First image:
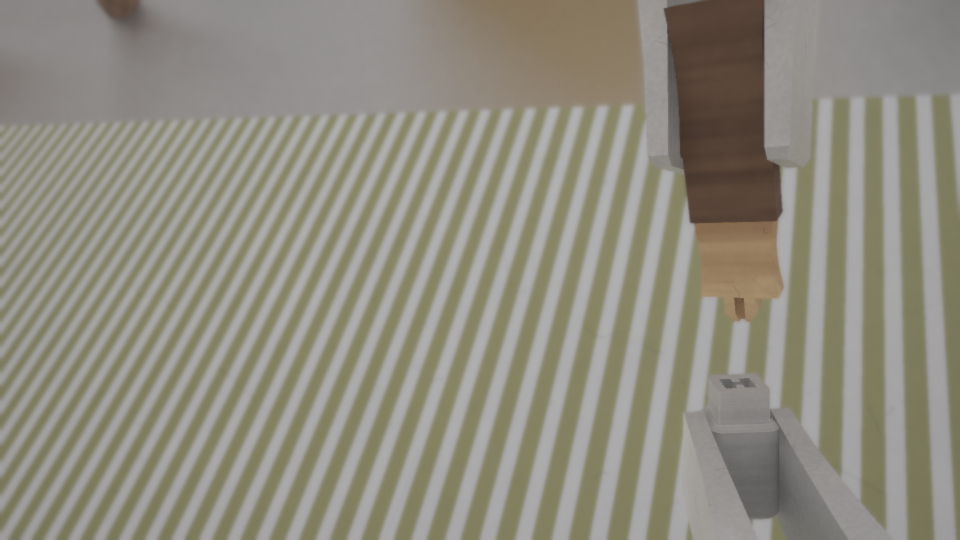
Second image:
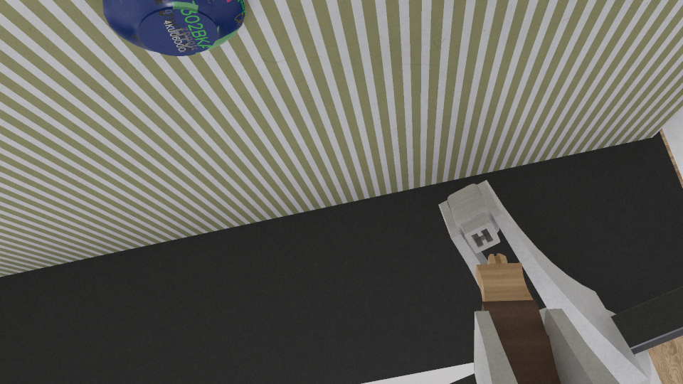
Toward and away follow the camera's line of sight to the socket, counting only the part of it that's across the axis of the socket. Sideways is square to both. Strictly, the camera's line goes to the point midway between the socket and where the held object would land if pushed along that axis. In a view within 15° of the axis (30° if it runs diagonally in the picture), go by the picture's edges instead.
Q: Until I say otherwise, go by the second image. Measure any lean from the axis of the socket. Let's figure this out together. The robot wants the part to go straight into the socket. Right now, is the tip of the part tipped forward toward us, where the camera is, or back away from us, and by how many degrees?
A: Forward toward us, 8 degrees.

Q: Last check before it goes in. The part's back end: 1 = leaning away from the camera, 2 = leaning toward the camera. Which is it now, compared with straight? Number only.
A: 1

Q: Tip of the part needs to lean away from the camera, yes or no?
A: Yes

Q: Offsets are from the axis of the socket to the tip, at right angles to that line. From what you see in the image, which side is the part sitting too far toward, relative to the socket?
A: The right

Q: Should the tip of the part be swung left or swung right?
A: It should be swung left.

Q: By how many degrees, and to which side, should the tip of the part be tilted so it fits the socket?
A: 6° to the left

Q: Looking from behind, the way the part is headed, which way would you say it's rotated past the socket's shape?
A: Clockwise.

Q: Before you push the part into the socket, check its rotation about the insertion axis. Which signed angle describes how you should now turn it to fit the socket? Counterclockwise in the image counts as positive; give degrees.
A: +28°

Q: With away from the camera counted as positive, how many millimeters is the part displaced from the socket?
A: -0.7 mm

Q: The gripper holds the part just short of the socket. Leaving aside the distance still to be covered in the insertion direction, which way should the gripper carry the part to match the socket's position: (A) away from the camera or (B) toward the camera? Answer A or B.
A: A

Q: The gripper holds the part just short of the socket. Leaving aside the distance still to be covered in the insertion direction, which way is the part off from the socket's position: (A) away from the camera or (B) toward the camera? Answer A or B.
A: B
